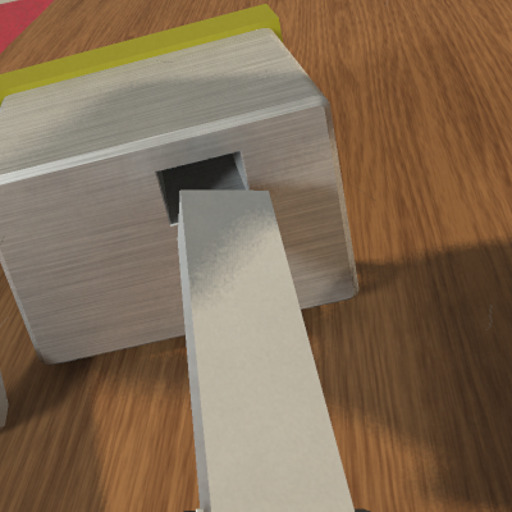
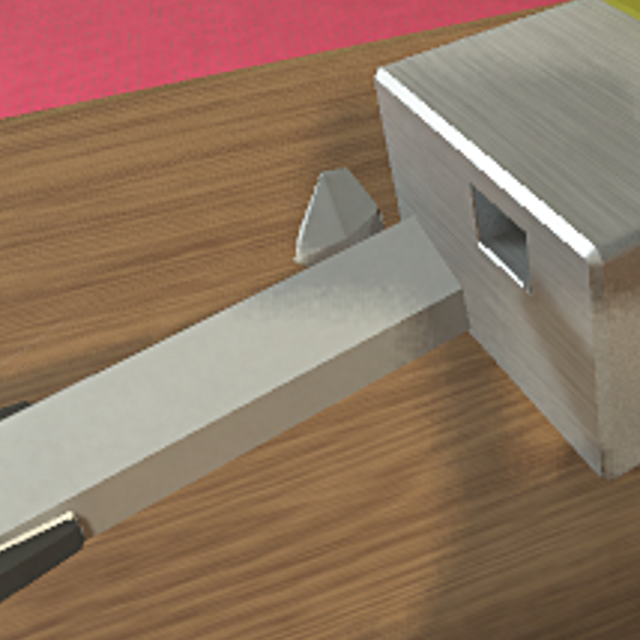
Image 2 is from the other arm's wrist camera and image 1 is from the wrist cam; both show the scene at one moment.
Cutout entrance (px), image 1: (204, 189)
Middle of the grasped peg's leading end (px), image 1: (221, 215)
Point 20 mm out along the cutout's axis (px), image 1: (216, 230)
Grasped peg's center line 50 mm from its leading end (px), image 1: (251, 391)
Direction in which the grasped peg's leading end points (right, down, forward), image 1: [0.03, -0.54, 0.84]
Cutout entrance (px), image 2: (500, 238)
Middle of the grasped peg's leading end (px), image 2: (442, 272)
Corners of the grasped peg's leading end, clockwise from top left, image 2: (414, 215), (462, 288), (471, 328), (425, 257)
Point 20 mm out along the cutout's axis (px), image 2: (413, 278)
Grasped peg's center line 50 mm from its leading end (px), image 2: (196, 401)
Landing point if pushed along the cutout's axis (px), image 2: (505, 242)
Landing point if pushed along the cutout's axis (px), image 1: (213, 186)

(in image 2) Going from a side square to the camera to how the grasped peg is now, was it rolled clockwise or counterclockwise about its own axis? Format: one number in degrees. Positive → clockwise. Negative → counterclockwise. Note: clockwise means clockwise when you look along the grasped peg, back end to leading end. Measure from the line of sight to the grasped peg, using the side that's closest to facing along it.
-33

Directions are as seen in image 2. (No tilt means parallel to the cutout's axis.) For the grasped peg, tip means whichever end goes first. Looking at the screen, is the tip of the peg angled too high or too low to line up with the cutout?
Too high

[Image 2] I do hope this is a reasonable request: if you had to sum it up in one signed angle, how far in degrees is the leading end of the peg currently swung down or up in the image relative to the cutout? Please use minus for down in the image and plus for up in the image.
+3°

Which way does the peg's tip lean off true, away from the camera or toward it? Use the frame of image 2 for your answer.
Toward

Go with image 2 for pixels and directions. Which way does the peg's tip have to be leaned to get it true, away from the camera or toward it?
Away

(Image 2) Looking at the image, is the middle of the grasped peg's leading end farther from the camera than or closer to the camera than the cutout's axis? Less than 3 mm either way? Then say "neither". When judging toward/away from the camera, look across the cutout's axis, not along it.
neither

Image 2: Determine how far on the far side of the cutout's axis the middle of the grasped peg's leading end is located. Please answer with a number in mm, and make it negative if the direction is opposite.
-2

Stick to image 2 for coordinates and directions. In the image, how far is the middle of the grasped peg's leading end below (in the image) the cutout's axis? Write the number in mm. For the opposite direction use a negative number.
1

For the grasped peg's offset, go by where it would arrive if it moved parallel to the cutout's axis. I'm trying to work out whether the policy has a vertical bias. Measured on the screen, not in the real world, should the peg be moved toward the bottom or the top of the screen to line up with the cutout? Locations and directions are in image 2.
Top

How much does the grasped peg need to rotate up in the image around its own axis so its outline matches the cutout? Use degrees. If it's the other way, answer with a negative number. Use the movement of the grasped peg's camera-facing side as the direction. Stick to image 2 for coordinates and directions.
15

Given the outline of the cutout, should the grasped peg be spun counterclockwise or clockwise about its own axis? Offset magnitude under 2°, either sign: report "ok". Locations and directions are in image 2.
Counterclockwise
